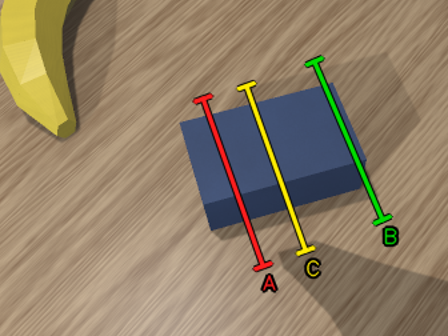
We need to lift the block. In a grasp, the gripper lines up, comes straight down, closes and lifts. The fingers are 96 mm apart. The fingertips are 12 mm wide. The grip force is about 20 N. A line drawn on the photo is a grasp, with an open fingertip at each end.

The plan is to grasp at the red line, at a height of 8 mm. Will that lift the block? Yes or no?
Yes
